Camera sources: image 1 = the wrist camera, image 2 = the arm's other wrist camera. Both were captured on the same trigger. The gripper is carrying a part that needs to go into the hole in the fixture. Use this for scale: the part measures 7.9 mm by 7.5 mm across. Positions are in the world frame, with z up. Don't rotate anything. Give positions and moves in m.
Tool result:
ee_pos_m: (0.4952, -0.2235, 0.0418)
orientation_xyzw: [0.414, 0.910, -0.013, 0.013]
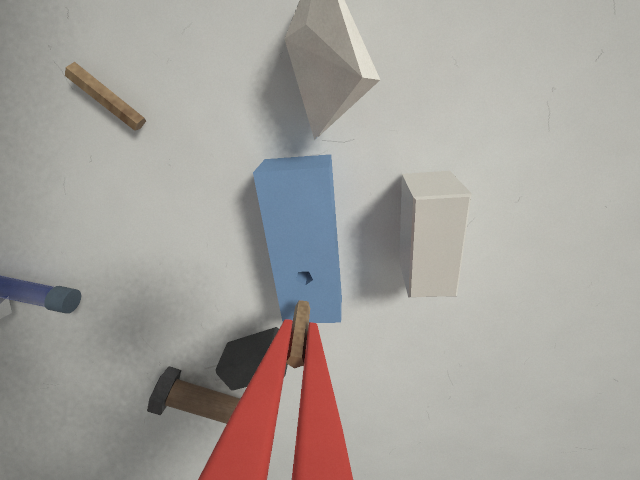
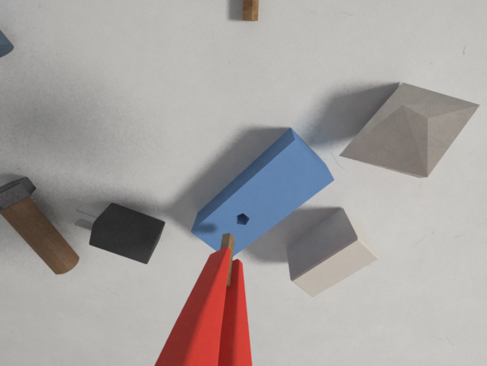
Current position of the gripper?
(0.4952, -0.2235, 0.0418)

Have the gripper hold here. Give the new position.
(0.4952, -0.2235, 0.0418)
